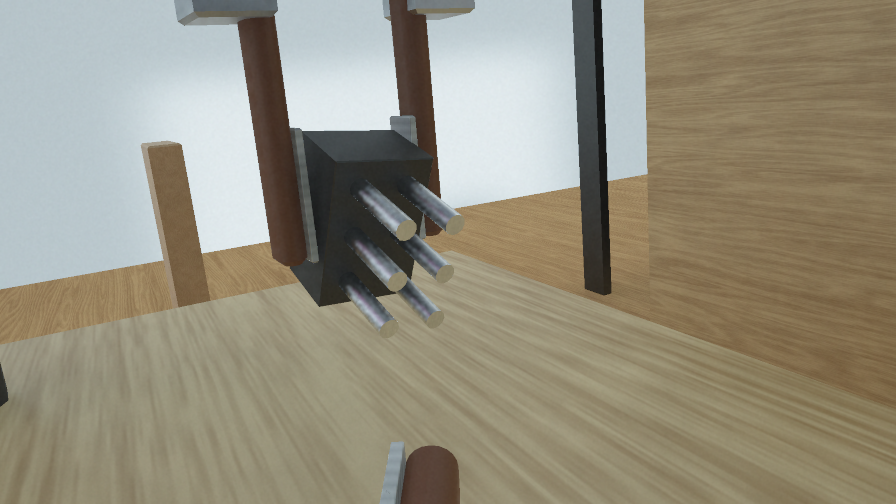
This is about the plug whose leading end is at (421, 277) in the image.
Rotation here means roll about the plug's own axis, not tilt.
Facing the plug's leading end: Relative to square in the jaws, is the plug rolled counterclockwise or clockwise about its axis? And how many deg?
clockwise, 6 deg

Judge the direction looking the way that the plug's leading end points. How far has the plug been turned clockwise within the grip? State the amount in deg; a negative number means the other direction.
-6
